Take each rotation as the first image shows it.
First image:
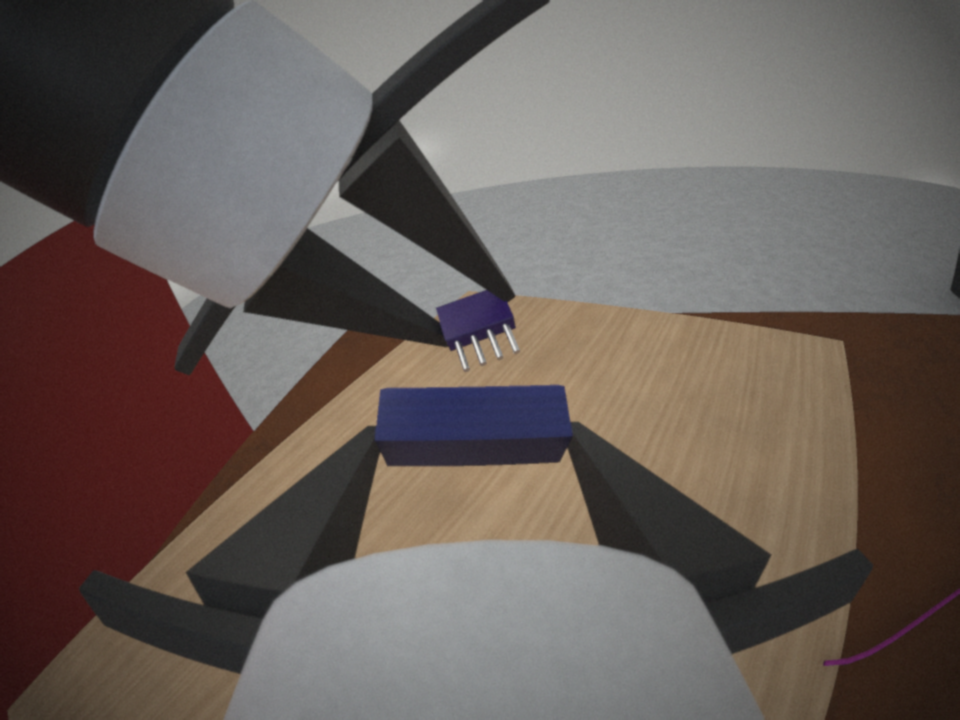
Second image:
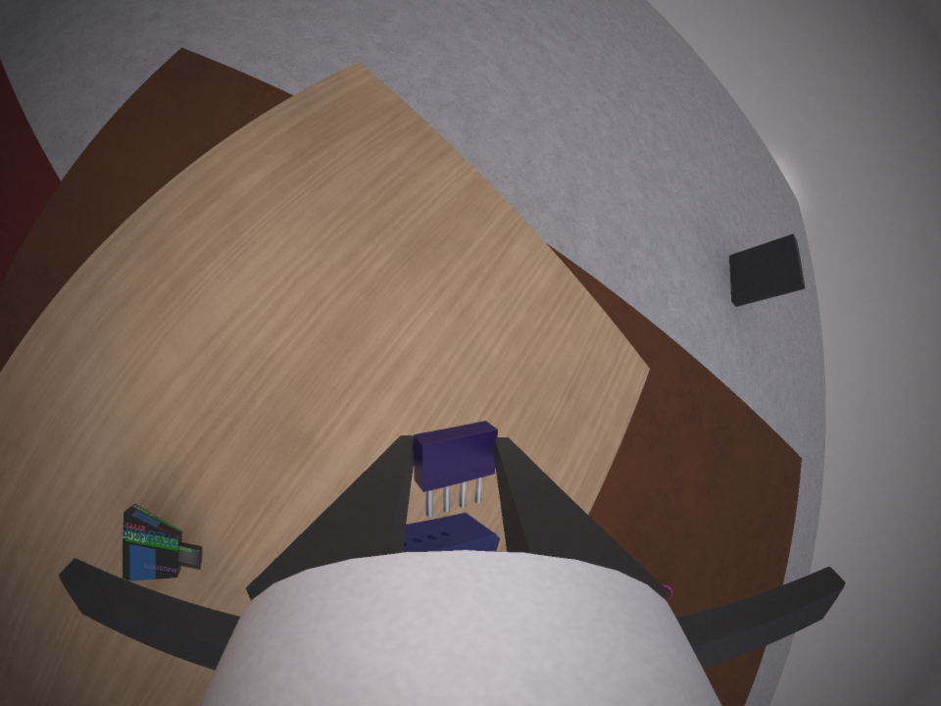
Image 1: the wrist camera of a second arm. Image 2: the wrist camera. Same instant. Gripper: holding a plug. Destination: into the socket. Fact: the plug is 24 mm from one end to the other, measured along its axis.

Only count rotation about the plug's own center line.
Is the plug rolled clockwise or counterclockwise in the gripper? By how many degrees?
26.6° clockwise
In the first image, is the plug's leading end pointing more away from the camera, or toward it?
toward
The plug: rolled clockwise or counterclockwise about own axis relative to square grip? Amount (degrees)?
26.6° clockwise
